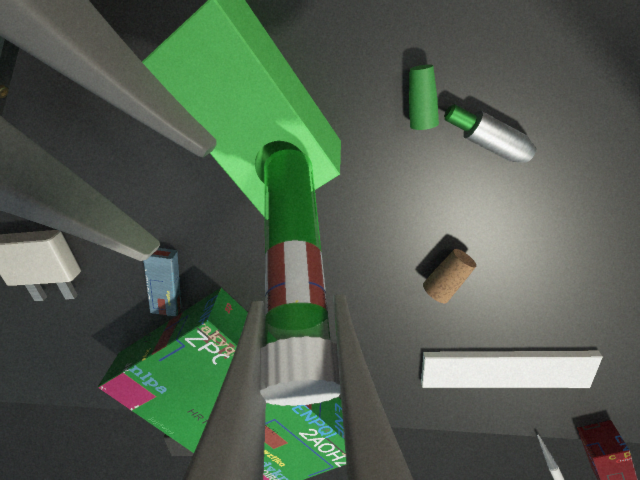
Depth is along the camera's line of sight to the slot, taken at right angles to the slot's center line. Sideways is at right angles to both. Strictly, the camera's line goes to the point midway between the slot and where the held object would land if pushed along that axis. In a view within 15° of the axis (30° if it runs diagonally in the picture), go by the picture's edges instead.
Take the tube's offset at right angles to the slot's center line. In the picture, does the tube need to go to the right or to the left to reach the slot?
It needs to go to the left.
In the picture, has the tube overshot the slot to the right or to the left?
It has overshot to the right.
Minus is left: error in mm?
3 mm
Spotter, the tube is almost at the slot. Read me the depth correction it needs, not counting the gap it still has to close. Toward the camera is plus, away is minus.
-3 mm
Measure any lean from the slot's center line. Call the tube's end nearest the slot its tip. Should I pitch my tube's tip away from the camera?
Yes.
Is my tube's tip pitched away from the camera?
No.
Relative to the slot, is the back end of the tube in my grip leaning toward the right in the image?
Yes
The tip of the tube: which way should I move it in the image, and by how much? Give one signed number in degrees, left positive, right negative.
-15°
